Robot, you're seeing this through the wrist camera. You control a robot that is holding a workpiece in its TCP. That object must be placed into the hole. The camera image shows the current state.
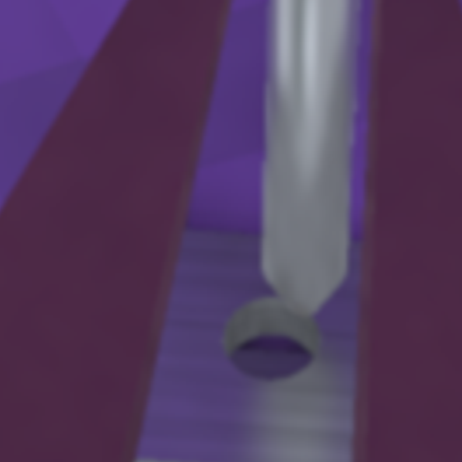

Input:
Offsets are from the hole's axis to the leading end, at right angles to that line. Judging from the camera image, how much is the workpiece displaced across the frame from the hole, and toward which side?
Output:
3.3 mm toward the right

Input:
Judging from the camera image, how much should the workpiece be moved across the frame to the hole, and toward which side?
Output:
3.3 mm toward the left

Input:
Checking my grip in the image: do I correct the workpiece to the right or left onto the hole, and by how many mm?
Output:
Left, 3.3 mm

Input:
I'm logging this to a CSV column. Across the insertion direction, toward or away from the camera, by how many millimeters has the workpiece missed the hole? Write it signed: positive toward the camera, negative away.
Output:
-1.6

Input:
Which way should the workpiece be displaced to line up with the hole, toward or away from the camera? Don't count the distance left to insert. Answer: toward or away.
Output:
toward

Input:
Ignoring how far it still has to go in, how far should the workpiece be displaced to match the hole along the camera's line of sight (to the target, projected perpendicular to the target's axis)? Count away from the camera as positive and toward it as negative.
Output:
-1.6 mm

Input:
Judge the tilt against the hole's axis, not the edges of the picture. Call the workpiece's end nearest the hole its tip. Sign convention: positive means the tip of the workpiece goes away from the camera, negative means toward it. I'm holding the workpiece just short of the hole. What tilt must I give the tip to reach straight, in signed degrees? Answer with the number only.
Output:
2

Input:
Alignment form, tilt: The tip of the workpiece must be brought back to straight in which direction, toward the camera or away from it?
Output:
The tip must be brought back 2° away from the camera.
